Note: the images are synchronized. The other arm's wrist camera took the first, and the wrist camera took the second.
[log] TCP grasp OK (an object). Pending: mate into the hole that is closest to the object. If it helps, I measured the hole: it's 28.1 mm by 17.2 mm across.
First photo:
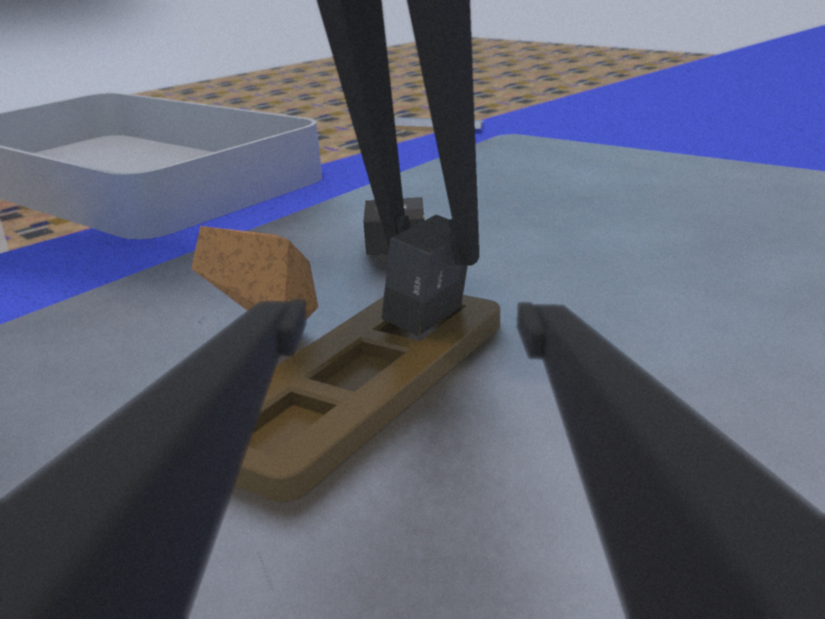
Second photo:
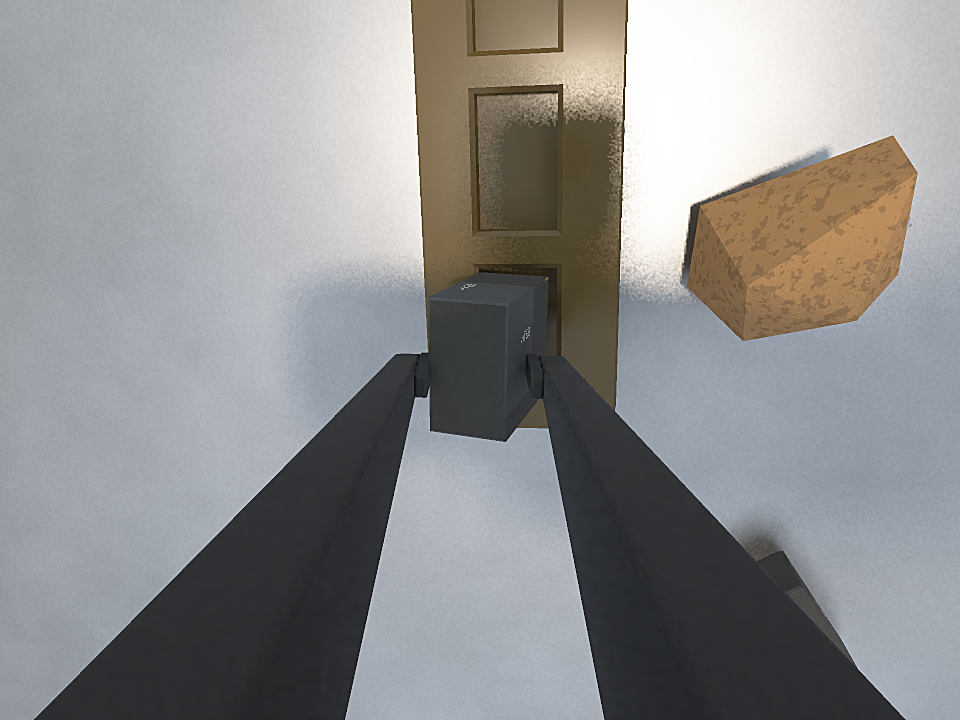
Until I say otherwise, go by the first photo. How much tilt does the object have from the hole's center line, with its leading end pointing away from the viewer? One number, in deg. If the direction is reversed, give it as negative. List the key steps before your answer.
If it were straight, the object would be seen about 65° from end-on
It's seen about 59° from end-on
Its back end leans 65 - 59 = 6° toward the viewer, so its leading end points away from the viewer
Answer: 6
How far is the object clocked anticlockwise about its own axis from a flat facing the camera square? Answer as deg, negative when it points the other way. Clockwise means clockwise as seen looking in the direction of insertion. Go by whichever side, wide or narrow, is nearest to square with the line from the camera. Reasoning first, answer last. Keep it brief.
Across its leading end, its midline runs from (405, 305) to (439, 321)
Square to the camera, that would run from (401, 310) to (442, 316)
So it's rolled about 30° clockwise
Answer: -30
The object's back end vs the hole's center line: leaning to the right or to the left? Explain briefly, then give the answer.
Leading end at (422, 313)
30 mm back along its center line: (432, 234)
If it were straight, that would be at (417, 229)
The difference has a component of 15.3 px to the right
At about 3.1 px/mm, that's 15.3 / 3.1 = 4.9 mm
Its back end leans asin(4.9 / 30) = 9° that way, so its leading end points to the left
Answer: Right
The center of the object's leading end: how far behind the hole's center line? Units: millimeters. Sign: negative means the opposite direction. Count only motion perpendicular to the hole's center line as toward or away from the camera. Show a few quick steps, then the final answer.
The first photo: leading end at (422, 313), hole at (420, 317)
The second photo: leading end at (513, 332), hole at (517, 331)
Let g be the gap along the axis, d the offset away from the first photo's camera, and s the offset to the right in the first photo
s ≈ 0.6 mm
In the first photo it looks 1.2 mm out along the axis: 0.91 g + 0.42 d = 1.2
In the second photo it looks -0.8 mm across the axis (right is positive): 0.77 d - 0.64 s = -0.8
Solving: g = 1.6 mm, d = -0.5 mm
Answer: -0.5
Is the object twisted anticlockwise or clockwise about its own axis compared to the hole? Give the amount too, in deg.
2° clockwise
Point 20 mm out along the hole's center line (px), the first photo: (417, 262)
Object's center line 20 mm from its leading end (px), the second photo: (485, 355)
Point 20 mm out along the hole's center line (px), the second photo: (510, 355)
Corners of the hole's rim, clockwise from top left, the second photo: (478, 269), (556, 268), (556, 391), (481, 390)
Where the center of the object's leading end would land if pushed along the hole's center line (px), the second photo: (514, 330)
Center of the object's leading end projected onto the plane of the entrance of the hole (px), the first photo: (422, 317)
